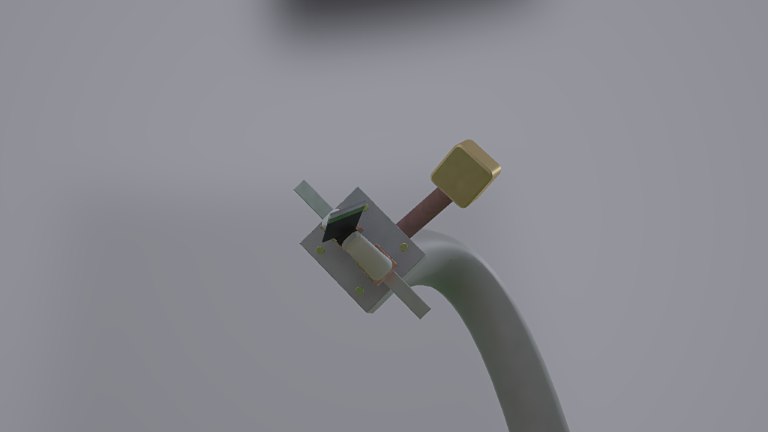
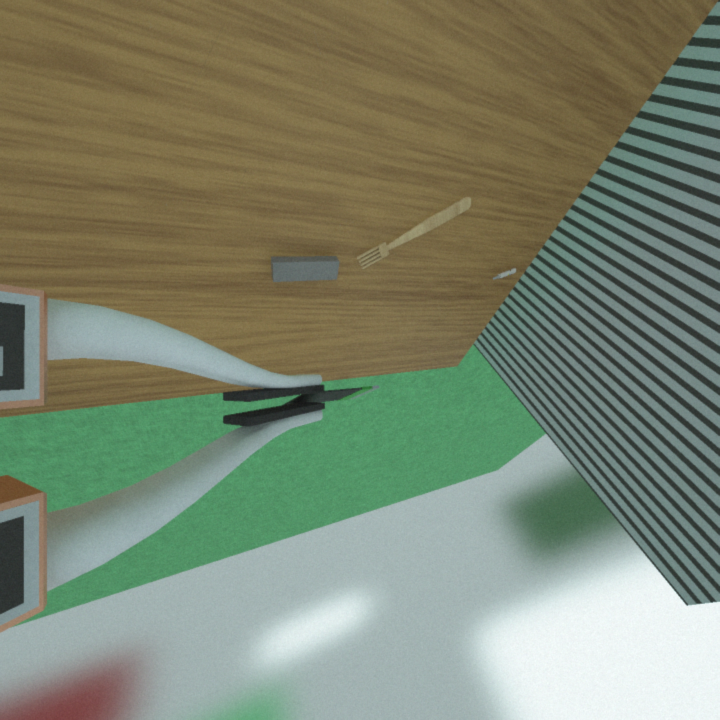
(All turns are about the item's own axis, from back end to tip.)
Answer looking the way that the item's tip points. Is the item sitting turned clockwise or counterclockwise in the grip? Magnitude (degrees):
counterclockwise, 19°
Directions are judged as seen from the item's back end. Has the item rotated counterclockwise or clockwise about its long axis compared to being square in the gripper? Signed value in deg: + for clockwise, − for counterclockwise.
-19
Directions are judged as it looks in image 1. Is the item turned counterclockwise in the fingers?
no
